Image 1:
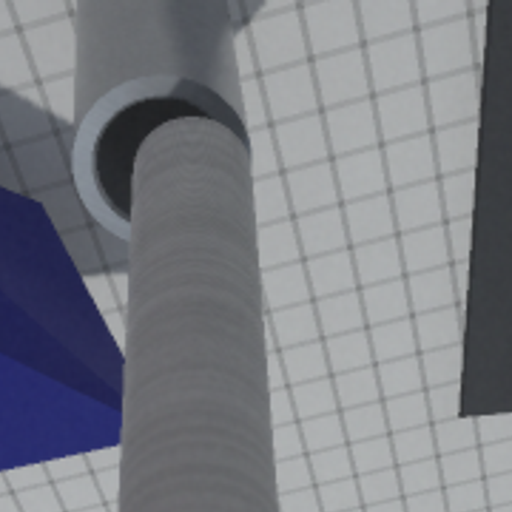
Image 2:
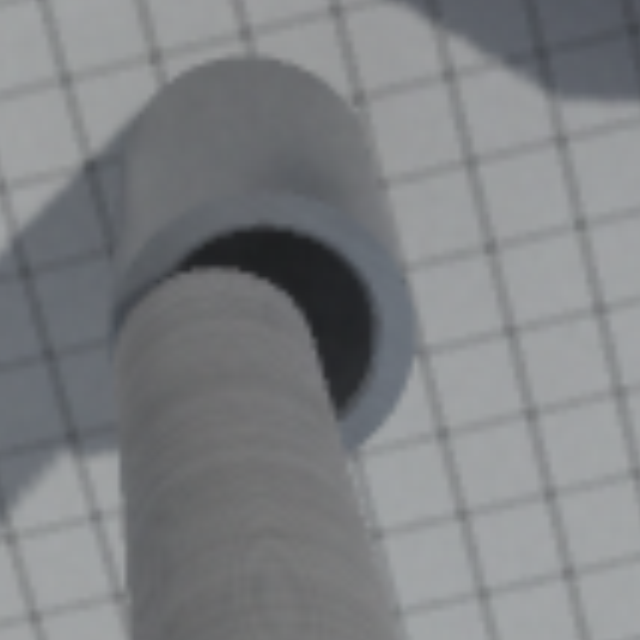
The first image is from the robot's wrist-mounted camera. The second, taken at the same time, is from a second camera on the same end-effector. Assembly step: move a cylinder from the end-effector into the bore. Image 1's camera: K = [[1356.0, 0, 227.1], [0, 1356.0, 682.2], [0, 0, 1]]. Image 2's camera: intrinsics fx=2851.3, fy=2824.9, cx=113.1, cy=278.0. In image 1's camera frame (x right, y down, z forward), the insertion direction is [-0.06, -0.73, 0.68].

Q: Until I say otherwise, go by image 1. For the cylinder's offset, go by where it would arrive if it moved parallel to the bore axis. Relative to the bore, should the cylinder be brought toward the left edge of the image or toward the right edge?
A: It should be brought toward the left edge.

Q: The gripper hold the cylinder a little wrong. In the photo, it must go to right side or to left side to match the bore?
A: Left side

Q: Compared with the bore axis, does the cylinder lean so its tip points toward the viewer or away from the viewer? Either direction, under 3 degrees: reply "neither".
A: neither
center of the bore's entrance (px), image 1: (162, 165)
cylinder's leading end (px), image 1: (192, 175)
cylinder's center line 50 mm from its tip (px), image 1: (196, 405)
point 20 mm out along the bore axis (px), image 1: (167, 243)
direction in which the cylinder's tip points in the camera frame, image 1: [-0.03, -0.74, 0.68]
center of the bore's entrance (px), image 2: (262, 338)
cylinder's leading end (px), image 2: (214, 364)
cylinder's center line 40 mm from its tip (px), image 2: (248, 564)
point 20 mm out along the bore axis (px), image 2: (271, 424)
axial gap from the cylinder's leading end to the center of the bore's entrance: 4 mm
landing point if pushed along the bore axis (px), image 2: (213, 346)
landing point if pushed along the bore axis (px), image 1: (191, 159)
